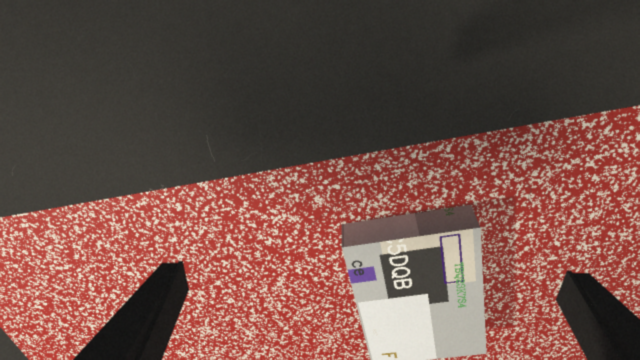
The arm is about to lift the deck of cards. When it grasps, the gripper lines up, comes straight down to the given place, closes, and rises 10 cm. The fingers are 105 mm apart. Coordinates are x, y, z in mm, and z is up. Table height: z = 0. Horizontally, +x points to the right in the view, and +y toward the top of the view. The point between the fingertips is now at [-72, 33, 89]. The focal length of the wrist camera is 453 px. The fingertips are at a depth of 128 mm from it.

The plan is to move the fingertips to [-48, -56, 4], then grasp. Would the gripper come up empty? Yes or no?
No

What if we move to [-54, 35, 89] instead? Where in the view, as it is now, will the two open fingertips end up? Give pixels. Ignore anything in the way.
[249, 271] and [631, 281]
